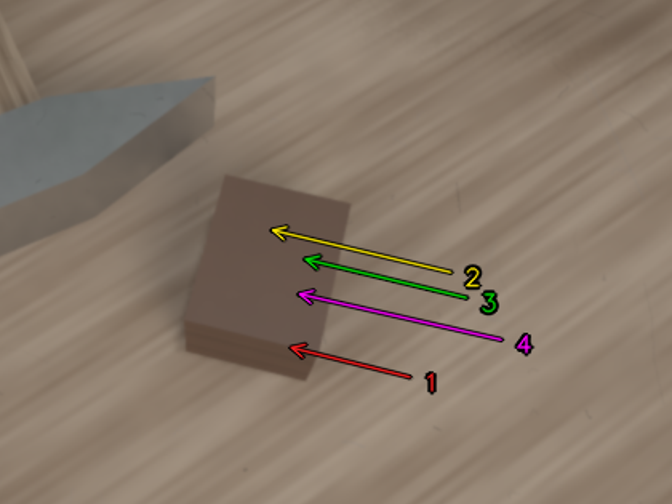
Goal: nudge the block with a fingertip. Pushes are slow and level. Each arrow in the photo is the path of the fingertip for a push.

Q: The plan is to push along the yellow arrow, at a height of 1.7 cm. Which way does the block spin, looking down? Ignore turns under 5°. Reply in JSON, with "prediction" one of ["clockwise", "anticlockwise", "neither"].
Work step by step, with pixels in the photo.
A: The push goes from [451, 272] to [272, 230].
In the photo, it goes mostly left.
The center of mass is at [266, 279]. Projected to the push's height, it's at [268, 269].
The push's line passes above the center of mass.
Pushing left, above the center of mass, turns it counterclockwise.
Answer: {"prediction": "anticlockwise"}
